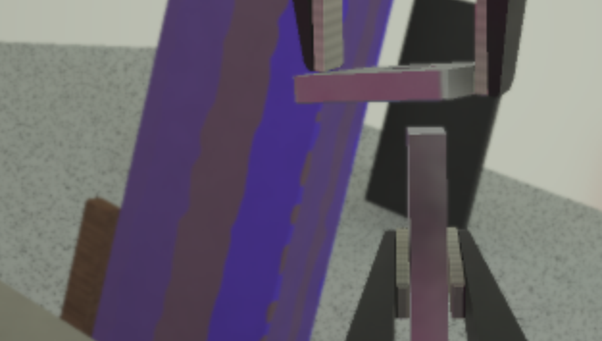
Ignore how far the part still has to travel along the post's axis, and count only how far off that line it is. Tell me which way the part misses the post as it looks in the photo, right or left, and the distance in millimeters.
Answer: Left, 3.4 millimeters
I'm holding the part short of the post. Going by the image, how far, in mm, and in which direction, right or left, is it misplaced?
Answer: 3.4 mm, left
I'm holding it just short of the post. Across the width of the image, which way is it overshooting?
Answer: To the left.
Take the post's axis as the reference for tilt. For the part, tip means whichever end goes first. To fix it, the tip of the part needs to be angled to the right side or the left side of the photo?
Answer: It needs to be angled to the left side.
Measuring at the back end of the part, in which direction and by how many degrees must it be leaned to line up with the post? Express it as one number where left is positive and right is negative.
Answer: -3°
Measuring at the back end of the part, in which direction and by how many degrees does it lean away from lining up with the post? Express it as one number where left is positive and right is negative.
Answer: +3°
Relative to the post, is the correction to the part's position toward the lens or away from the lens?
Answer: Away from the lens
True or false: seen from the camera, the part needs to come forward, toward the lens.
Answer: False
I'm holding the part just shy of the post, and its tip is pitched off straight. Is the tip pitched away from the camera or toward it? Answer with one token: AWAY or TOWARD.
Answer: TOWARD
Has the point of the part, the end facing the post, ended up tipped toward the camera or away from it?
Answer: Toward the camera
